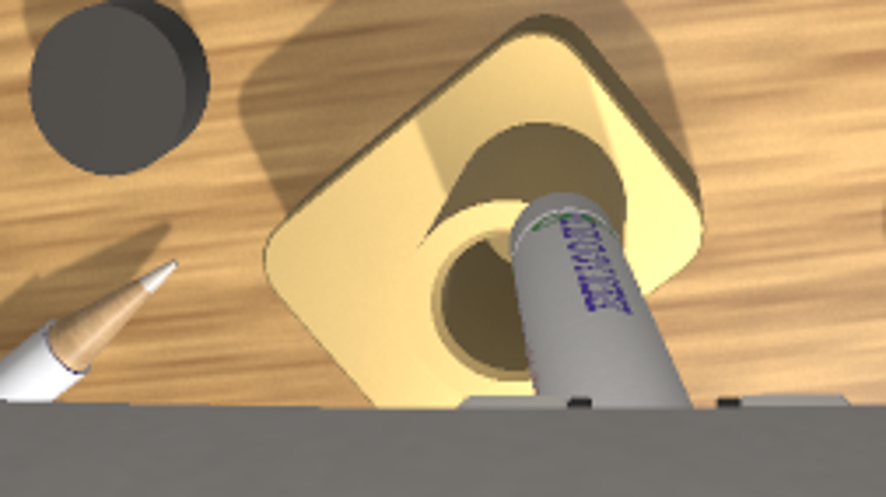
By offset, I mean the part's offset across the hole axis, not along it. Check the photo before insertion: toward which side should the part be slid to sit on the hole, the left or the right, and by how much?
The left, 3.8 mm

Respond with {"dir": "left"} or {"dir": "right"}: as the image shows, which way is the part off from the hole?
{"dir": "right"}

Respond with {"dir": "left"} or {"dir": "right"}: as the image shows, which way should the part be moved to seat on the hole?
{"dir": "left"}

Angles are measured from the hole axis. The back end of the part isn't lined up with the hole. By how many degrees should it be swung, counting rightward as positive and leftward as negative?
-8°

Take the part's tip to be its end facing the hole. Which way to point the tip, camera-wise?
Toward the camera.

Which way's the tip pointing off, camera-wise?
Away from the camera.

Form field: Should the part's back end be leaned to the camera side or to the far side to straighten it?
The back end should be leaned 2° to the far side.

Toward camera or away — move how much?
12.0 mm away from the camera.
